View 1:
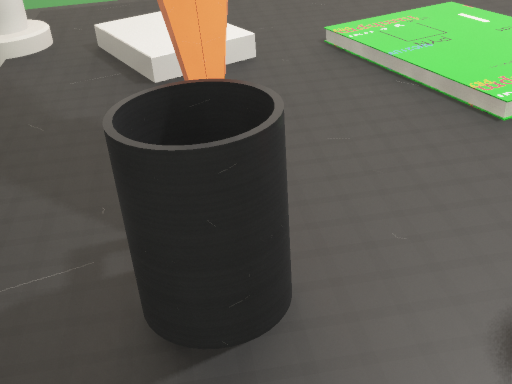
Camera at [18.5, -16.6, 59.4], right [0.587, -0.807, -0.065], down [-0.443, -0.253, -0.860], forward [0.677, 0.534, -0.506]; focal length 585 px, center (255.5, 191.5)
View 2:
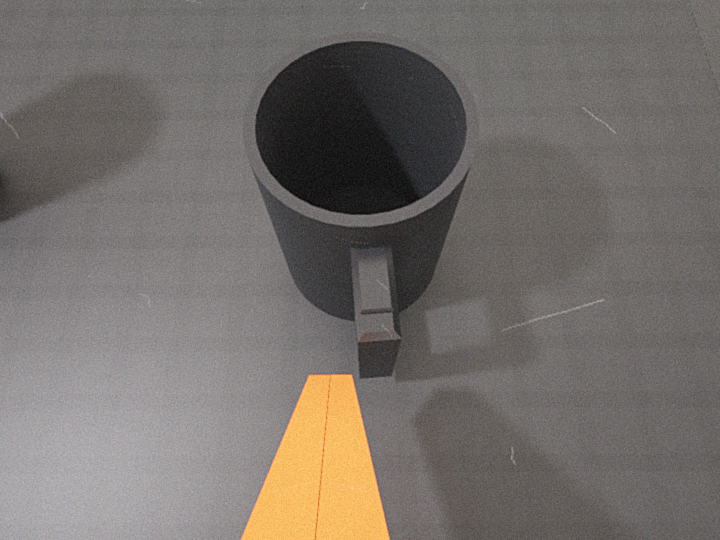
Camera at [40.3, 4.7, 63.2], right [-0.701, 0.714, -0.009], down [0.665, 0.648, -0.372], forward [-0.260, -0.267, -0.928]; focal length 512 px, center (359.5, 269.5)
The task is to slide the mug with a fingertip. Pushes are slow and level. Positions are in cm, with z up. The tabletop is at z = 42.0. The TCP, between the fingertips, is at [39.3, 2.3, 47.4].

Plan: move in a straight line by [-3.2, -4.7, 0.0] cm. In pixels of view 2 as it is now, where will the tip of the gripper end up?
[302, 227]

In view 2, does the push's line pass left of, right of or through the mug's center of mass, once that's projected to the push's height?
Left of it

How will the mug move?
It slides, and turns clockwise by about 15° (seen from above).

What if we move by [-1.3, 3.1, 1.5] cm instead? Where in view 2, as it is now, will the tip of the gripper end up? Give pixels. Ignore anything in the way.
[444, 431]

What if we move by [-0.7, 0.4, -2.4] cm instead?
[358, 396]

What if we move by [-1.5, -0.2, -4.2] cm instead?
[362, 376]

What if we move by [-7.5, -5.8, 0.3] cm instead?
[366, 131]

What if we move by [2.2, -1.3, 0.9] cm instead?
[242, 411]

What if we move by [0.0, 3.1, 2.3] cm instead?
[415, 470]
